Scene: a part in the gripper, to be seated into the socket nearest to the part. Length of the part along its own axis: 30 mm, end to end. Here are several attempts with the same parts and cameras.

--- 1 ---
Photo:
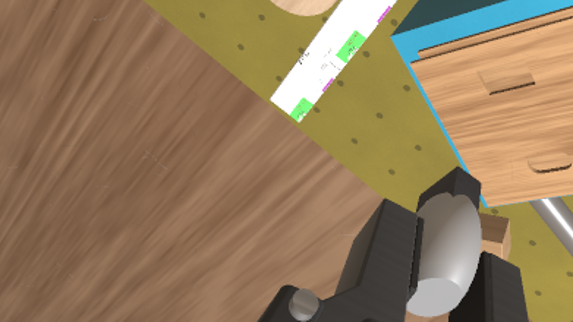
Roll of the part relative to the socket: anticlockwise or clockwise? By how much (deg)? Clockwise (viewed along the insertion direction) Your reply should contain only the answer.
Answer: Anticlockwise, 21.6°

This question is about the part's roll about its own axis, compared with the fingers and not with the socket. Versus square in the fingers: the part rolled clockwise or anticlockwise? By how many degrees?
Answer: Clockwise, 8.9°
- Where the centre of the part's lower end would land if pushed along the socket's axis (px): (496, 80)

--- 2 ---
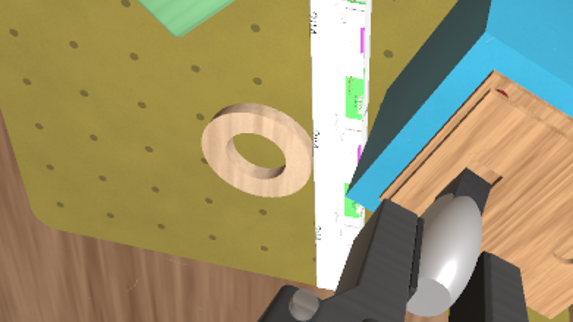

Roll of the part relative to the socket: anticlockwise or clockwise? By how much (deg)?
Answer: Anticlockwise, 1.0°

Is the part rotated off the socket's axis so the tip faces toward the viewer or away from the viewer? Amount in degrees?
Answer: Toward, 1.9°

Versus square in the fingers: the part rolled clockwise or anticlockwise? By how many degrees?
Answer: Anticlockwise, 0.4°
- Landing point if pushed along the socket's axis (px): (466, 172)

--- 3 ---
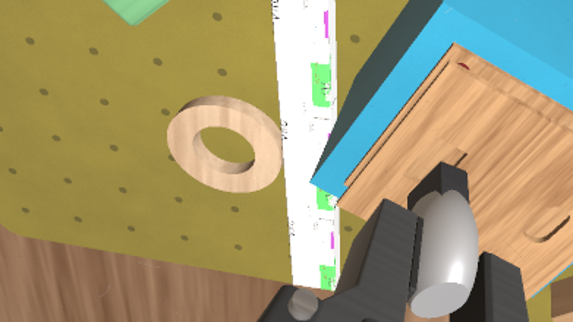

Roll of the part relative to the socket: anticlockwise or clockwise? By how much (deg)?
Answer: Clockwise, 2.8°

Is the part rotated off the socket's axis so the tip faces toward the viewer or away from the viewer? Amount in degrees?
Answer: Toward, 4.4°

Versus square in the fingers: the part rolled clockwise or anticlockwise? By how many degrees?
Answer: Clockwise, 2.8°
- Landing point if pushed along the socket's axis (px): (439, 171)
